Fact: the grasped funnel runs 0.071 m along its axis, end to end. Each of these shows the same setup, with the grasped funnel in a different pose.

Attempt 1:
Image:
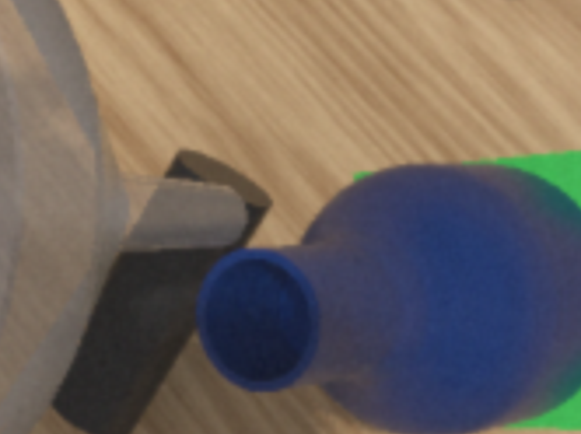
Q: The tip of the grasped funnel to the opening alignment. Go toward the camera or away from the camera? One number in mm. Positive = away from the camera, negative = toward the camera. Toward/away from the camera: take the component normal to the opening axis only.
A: -3.8

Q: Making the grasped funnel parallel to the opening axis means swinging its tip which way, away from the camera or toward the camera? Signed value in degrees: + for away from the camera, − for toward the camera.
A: 0

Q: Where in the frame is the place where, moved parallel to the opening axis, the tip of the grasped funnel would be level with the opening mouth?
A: x=221, y=215

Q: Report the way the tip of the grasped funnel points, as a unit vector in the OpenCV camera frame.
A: [0.71, 0.03, 0.70]

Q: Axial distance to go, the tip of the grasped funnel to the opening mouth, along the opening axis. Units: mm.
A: 0.3 mm

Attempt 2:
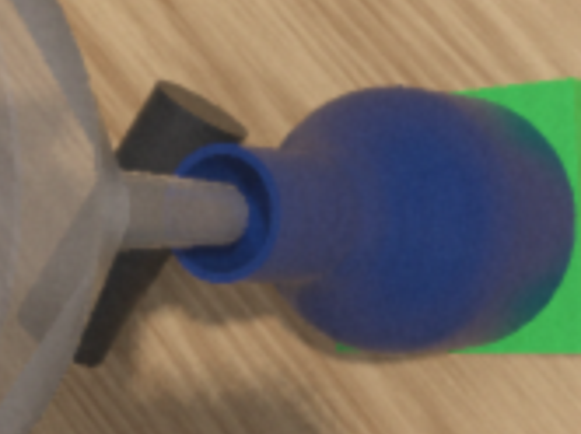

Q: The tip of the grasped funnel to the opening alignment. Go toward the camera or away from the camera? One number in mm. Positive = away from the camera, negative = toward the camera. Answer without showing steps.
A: 1.7

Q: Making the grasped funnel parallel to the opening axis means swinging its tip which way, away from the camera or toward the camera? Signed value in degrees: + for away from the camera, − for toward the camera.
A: 0

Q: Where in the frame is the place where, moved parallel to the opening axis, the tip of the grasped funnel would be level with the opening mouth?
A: x=231, y=214

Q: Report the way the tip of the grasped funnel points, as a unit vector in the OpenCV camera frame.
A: [0.72, 0.03, 0.70]

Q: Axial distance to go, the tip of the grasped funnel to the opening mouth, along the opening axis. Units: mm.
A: 2.0 mm

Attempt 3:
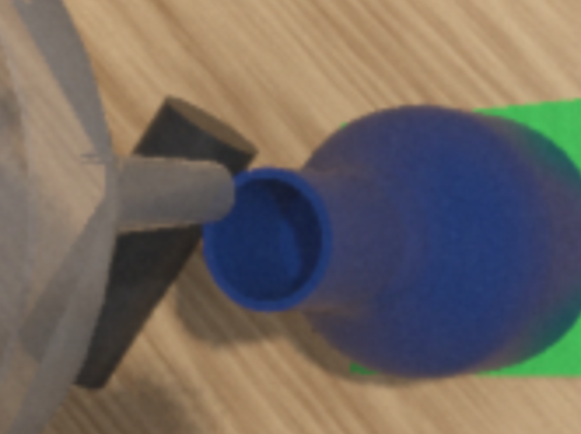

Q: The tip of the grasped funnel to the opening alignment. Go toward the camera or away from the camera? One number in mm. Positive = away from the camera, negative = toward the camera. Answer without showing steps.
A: -8.0

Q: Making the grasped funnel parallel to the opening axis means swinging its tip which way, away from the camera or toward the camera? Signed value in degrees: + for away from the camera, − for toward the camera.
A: 1

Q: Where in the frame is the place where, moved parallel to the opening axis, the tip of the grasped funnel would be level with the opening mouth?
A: x=210, y=192

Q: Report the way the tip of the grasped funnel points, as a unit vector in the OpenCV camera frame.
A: [0.69, -0.01, 0.72]

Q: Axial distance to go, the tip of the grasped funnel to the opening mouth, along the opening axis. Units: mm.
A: 0.3 mm

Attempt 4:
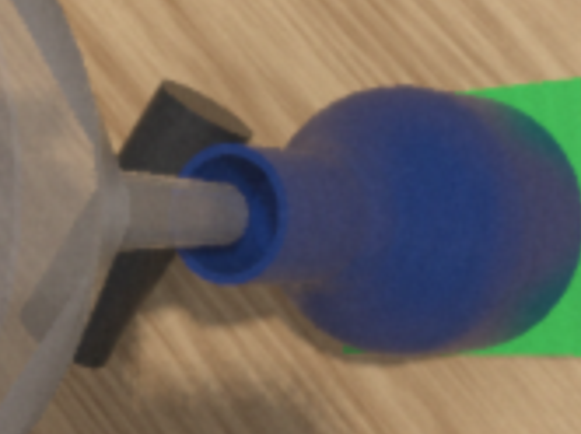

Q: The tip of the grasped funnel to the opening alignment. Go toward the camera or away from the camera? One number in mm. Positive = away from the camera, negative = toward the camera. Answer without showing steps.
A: 0.0

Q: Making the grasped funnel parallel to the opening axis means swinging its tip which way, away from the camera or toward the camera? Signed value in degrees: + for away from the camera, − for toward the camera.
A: 0

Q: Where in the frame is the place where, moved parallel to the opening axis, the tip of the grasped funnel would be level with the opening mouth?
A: x=226, y=214

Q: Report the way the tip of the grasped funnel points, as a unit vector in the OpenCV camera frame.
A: [0.72, 0.03, 0.70]

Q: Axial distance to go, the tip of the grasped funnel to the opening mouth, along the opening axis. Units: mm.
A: 1.0 mm

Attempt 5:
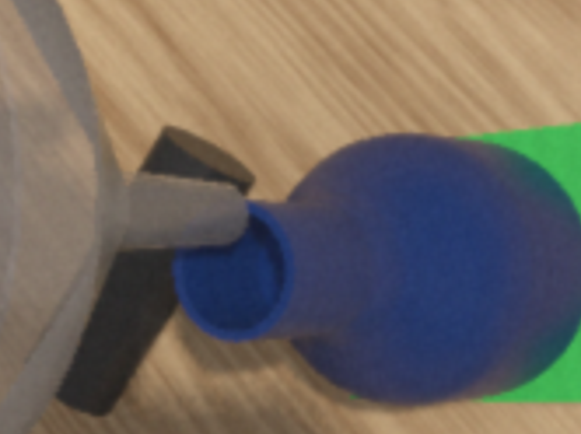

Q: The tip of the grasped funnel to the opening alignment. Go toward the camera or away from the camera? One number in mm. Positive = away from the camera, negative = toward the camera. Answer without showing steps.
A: -1.3

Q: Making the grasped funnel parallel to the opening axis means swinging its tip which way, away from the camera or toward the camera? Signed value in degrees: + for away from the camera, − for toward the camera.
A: 0

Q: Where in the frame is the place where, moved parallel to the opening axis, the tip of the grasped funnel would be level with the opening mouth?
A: x=224, y=214

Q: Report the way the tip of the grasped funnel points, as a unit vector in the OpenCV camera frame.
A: [0.72, 0.03, 0.70]

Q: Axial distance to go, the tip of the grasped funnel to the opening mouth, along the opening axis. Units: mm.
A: 0.5 mm

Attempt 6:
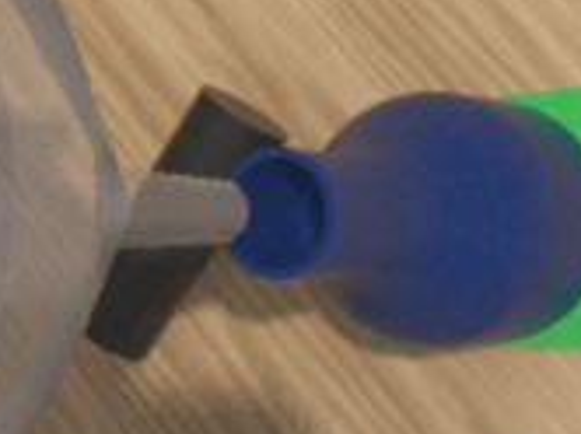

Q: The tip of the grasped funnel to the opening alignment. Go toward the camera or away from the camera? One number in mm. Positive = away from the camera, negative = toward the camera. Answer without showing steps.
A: 2.4

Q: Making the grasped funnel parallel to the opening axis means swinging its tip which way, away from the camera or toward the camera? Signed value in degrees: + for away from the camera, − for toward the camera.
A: 0

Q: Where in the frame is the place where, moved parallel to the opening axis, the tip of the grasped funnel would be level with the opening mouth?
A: x=291, y=214

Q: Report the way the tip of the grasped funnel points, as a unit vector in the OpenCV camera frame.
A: [0.72, 0.02, 0.70]

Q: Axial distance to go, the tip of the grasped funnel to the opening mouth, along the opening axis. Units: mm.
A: 15.9 mm

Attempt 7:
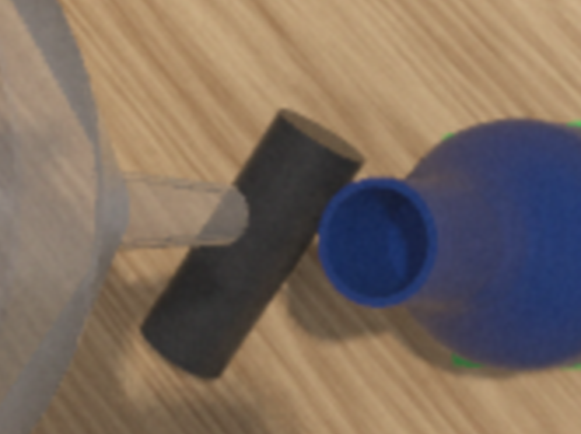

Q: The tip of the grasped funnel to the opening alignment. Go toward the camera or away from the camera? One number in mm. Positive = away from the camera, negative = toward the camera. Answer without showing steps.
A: -5.2

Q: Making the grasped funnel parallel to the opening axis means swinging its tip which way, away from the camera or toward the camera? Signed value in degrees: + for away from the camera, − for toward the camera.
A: 0

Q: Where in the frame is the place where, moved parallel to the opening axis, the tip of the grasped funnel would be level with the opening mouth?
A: x=342, y=218

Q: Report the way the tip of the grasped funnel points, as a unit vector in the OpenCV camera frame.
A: [0.72, 0.03, 0.70]

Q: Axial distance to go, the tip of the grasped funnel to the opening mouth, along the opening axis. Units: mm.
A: 29.1 mm
